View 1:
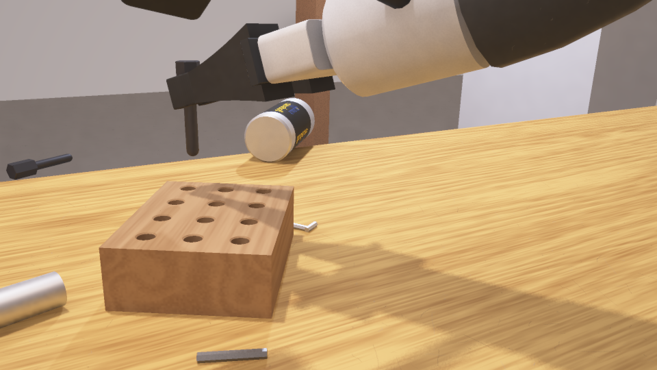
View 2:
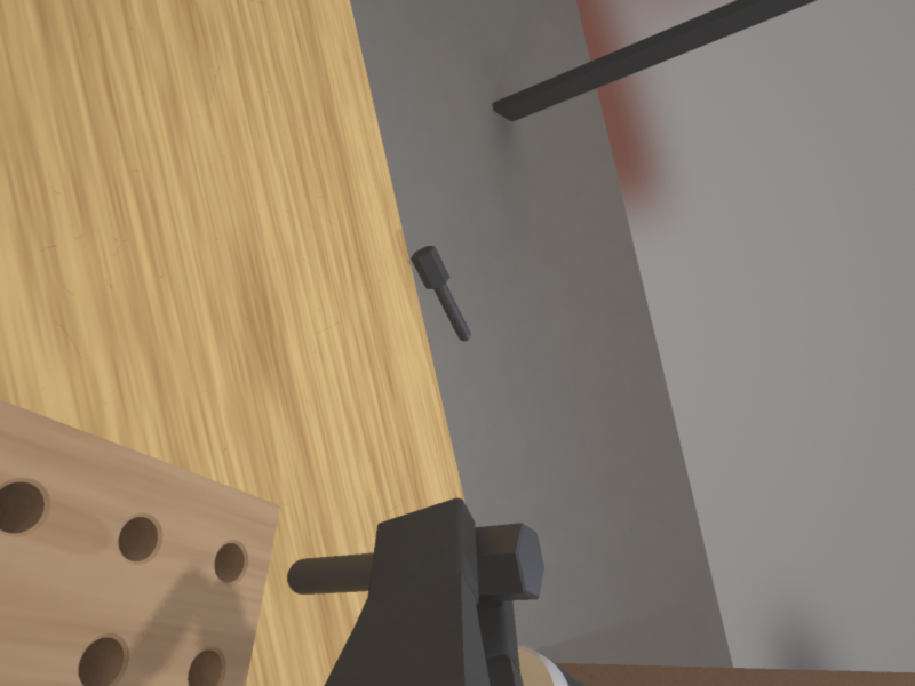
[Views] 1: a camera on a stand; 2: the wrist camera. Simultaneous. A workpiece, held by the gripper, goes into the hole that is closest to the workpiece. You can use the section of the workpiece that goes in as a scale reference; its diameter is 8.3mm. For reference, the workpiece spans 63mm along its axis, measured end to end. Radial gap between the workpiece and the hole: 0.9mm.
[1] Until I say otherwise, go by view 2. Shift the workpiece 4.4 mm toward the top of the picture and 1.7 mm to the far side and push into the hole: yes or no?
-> No. Tilt the workpiece's back end 3° to the near side, pivoting on its leading end. Then make that move, and guide it straight in.
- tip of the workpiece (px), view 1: (193, 156)
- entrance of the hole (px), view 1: (188, 187)
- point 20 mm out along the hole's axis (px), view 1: (186, 159)
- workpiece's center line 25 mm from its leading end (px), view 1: (190, 119)
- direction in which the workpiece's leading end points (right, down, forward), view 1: [0.00, 0.97, 0.26]
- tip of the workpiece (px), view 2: (291, 577)
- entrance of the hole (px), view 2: (231, 562)
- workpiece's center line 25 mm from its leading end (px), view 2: (377, 571)
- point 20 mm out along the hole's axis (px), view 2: (287, 558)
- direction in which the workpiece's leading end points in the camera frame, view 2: [-0.89, 0.21, 0.41]
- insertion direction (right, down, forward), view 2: [-0.87, 0.21, 0.46]
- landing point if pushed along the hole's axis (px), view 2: (225, 580)
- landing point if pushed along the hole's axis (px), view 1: (194, 188)
